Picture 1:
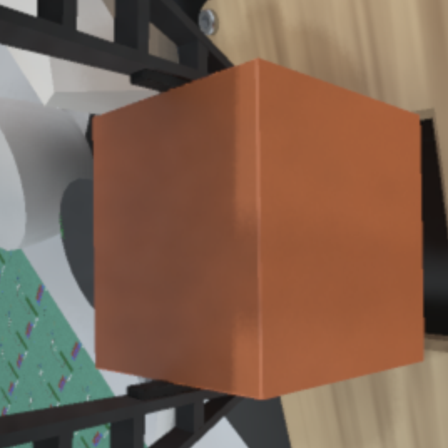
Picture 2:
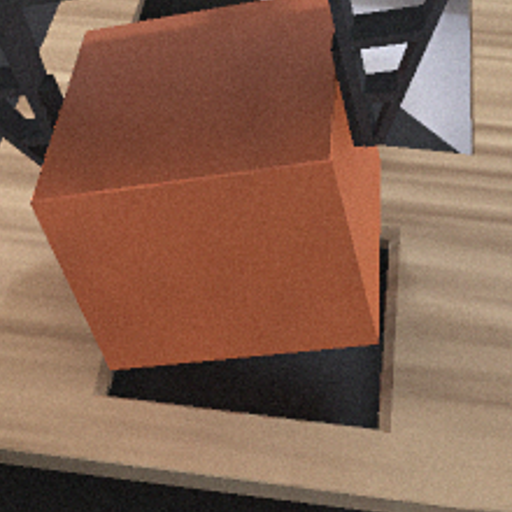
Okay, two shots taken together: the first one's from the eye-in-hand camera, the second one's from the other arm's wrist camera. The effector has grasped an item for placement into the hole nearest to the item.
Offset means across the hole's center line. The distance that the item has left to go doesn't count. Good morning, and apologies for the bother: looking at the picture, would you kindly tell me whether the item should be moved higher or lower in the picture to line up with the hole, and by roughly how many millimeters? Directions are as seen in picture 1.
Lower, by 1.0 mm
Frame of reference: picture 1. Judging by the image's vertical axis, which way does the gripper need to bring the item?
Down
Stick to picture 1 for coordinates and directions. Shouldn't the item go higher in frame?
No
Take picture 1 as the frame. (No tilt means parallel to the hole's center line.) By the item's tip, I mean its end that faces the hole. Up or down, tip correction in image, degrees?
Up 16°
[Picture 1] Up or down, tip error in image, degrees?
Down 16°
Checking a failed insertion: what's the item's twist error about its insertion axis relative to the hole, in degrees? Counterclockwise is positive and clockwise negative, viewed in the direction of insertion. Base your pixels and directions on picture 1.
2°
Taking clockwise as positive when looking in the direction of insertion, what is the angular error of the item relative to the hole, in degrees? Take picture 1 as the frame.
-2°
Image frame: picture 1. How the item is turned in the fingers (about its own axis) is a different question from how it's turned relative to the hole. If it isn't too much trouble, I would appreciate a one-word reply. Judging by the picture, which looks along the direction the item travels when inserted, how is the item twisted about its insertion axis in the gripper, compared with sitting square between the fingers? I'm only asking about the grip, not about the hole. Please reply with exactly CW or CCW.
CCW
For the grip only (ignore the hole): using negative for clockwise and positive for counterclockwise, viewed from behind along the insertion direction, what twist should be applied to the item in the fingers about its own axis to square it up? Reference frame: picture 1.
-2°
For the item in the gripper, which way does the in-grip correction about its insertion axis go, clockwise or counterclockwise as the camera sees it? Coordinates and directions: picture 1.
clockwise
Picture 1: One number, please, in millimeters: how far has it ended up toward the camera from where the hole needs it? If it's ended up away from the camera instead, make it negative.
+2.3 mm
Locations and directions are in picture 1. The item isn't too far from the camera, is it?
No, it isn't.
